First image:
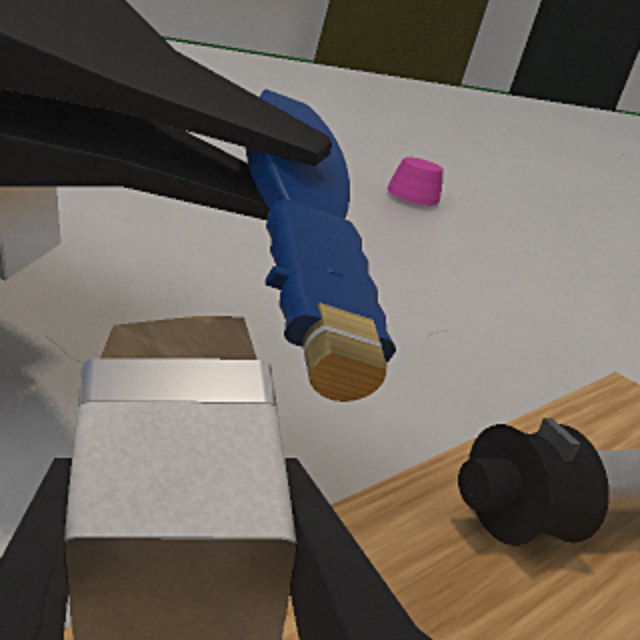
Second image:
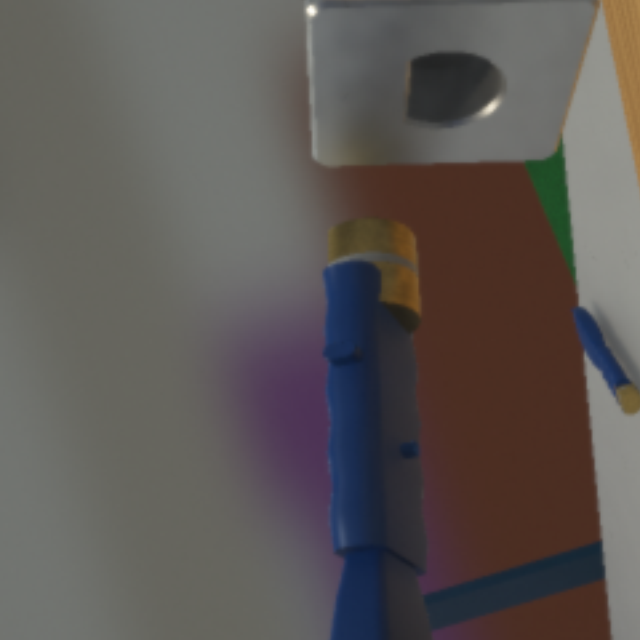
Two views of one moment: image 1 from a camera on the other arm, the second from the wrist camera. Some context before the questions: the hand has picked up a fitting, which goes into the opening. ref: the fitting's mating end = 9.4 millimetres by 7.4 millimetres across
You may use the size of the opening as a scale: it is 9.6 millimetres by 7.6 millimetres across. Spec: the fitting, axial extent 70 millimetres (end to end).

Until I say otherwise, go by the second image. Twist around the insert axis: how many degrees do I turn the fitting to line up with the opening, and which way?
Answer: 21.6°, clockwise
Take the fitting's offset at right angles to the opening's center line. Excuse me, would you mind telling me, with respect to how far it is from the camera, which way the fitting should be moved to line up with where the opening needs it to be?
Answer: Nearer the camera
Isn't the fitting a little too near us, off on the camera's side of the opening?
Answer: No
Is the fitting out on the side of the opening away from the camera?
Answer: Yes
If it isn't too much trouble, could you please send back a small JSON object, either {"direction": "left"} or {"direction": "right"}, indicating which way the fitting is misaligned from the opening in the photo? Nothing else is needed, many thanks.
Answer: {"direction": "left"}
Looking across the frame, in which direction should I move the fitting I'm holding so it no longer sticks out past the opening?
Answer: To the right.
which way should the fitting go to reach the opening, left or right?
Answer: right
